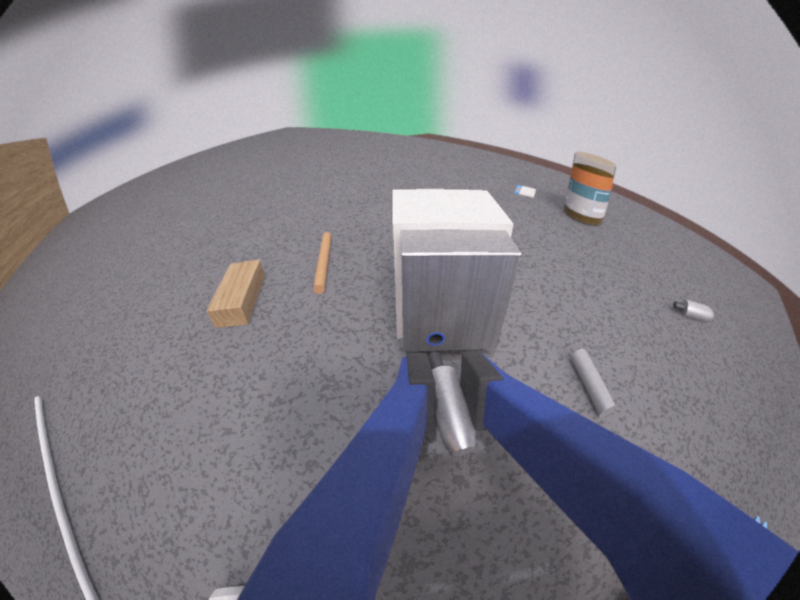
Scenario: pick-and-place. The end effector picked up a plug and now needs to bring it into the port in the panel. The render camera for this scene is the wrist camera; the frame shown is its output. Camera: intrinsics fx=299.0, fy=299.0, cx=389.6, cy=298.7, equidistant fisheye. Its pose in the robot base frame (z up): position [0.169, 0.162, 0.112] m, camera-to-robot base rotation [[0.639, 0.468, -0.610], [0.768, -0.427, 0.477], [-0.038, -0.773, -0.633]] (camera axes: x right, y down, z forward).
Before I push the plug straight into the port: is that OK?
Not yet. Swing the plug's rear end 9.2 degrees left and 3.1 degrees towards the camera, pivoting on its tip. Shift the plug 1.9 mm right and 4.8 mm towards the camera. Then push it straight in.
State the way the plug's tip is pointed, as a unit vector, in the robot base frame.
[-0.86, 0.51, 0.03]
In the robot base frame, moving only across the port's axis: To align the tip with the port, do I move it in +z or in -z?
+z
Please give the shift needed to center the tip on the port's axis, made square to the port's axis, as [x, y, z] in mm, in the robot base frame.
[0.7, 0.9, 5.0]
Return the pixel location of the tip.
(433, 354)
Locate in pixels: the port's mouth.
(435, 339)
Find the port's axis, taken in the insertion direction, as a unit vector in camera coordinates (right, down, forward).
[0.01, -0.63, 0.77]
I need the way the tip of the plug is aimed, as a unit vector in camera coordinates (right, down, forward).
[-0.16, -0.64, 0.75]
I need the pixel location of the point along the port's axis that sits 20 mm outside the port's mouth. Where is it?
(440, 377)
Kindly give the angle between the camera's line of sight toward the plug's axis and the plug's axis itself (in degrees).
54.0
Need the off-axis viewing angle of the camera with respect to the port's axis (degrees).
47.5
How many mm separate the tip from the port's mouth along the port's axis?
4.4 mm
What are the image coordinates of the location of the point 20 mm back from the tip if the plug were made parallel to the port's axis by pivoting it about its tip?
(437, 393)
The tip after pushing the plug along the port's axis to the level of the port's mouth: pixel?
(432, 346)
